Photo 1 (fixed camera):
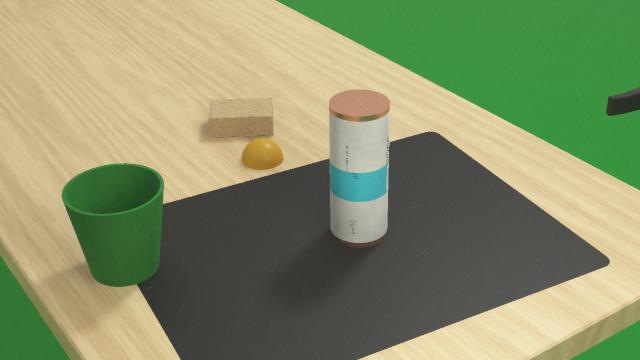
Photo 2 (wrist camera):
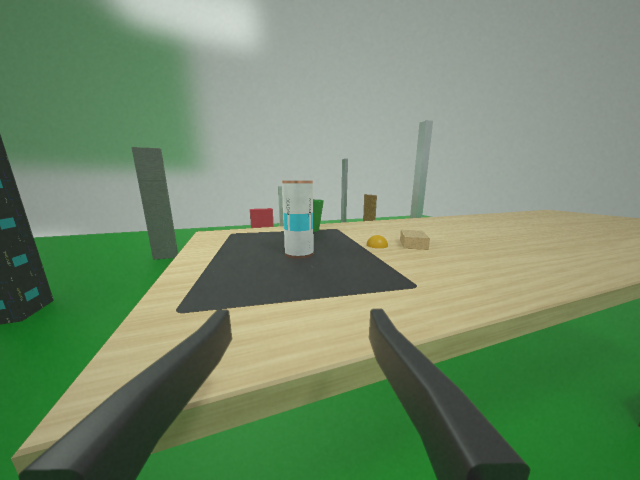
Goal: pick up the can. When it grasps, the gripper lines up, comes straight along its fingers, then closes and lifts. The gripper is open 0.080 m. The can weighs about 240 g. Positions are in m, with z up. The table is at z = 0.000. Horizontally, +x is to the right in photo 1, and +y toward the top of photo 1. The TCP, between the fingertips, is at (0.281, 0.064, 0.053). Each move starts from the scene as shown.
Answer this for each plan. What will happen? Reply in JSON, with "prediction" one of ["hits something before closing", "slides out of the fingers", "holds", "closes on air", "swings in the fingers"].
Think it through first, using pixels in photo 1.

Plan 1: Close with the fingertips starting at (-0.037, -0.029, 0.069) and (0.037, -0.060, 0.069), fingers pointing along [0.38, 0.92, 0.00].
Open fingertips: (315, 161) and (398, 177)
Their height above the table: 0.069 m
Way in: clear.
The fingers overlap it by 0.022 m from their tips.
Width at the pads: 0.051 m
Once gripped, the pads press on it about 10° from head-on.
Weight: about 240 g
Center of mass: (359, 169)
The pads can hold that.
Answer: {"prediction": "holds"}

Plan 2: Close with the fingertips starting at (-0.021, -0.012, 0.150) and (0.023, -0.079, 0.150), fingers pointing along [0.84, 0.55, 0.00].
Open fingertips: (331, 71) and (386, 104)
Their height above the table: 0.150 m
Way in: clear.
Between the pads: nothing. They close 0.006 m to the side of it.
Answer: {"prediction": "closes on air"}

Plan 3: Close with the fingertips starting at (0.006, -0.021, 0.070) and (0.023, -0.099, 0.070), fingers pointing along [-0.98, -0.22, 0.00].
Open fingertips: (361, 156) and (386, 201)
Their height above the table: 0.070 m
Way in: a finger hits the can at (372, 162).
Answer: {"prediction": "hits something before closing"}

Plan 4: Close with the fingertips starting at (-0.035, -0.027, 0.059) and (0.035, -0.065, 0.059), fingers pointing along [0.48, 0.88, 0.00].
Open fingertips: (317, 169) and (396, 190)
Their height above the table: 0.059 m
Way in: clear.
The fingers overlap it by 0.021 m from their tips.
Width at the pads: 0.051 m
Once gripped, the pads press on it about 10° from head-on.
Weight: about 240 g
Center of mass: (359, 169)
The pads can hold that.
Answer: {"prediction": "holds"}

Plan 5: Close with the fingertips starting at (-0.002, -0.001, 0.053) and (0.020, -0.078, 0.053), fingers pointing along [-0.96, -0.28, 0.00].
Open fingertips: (352, 161) and (380, 204)
Their height above the table: 0.053 m
Way in: clear.
The fingers overlap it by 0.020 m from their tips.
Width at the pads: 0.050 m
Once gripped, the pads press on it about 15° from head-on.
Weight: about 240 g
Center of mass: (359, 169)
The pads can hold that.
Answer: {"prediction": "holds"}
